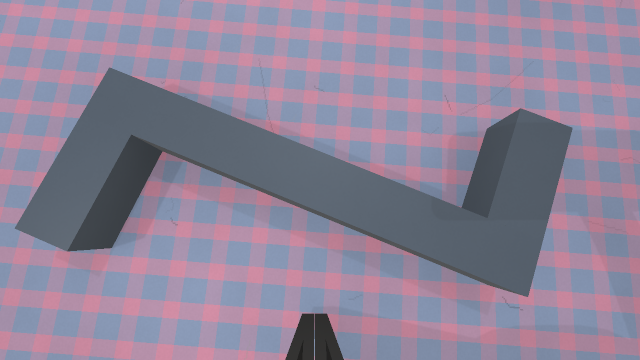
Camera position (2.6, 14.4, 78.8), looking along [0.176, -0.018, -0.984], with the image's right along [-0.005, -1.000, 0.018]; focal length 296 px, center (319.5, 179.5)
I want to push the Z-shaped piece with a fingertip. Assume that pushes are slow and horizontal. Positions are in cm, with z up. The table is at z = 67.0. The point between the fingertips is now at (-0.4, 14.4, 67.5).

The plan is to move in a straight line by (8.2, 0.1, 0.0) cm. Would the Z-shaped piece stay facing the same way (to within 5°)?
No

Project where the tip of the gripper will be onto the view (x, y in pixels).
(311, 102)

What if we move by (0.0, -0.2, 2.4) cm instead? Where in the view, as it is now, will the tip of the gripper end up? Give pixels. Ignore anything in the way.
(321, 343)

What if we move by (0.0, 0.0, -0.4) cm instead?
(314, 314)

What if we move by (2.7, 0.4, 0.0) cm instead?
(302, 241)

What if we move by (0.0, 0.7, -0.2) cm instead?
(295, 316)

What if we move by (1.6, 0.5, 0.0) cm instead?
(301, 272)

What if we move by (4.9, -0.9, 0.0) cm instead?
(338, 183)

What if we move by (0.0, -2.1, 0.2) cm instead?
(373, 318)
